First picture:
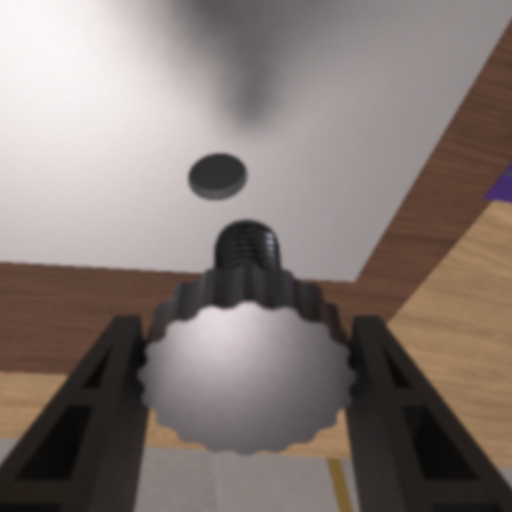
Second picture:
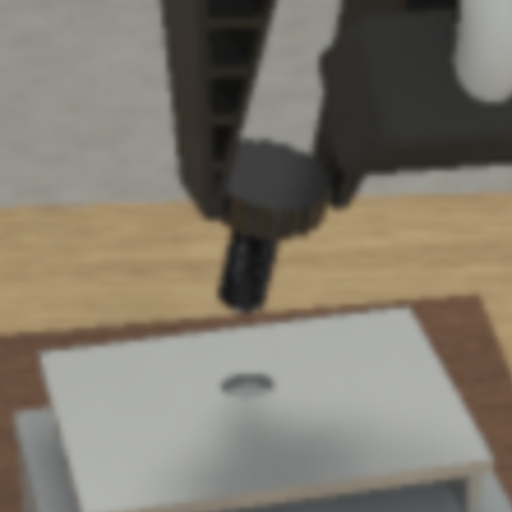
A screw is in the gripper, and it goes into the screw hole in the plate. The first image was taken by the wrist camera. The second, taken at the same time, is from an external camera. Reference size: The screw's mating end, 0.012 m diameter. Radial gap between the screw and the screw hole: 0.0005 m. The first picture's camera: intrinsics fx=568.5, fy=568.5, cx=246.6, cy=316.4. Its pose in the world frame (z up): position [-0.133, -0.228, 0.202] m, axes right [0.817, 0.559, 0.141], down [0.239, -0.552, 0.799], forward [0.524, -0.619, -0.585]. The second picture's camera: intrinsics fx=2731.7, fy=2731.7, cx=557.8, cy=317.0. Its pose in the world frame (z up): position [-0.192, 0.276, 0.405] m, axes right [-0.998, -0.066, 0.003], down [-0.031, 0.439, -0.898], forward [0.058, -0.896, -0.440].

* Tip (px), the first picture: (247, 246)
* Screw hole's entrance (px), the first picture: (217, 177)
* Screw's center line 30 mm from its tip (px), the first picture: (247, 362)
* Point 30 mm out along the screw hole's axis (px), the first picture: (236, 285)
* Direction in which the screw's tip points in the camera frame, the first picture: [0.00, -0.63, 0.77]
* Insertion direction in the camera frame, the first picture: [-0.14, -0.80, 0.58]
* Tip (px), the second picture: (240, 299)
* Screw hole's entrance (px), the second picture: (247, 385)
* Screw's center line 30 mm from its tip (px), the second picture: (265, 192)
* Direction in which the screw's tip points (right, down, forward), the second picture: [-0.25, 0.80, 0.55]
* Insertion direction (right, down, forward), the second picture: [0.00, 0.90, 0.44]
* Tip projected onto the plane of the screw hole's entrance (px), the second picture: (246, 396)
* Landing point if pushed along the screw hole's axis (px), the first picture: (229, 157)
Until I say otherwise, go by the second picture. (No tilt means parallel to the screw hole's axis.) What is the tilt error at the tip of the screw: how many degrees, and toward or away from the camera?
10° away from the camera
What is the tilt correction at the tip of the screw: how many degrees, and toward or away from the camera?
10° toward the camera
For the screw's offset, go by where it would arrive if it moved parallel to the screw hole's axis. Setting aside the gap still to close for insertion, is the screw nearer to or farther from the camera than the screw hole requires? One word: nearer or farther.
nearer
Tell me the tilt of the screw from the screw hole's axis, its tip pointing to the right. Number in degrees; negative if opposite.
-13
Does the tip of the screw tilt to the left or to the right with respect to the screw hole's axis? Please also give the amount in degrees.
Left, 13°
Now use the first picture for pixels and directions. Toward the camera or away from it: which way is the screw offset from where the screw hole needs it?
Toward
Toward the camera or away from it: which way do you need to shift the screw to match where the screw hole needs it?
Away
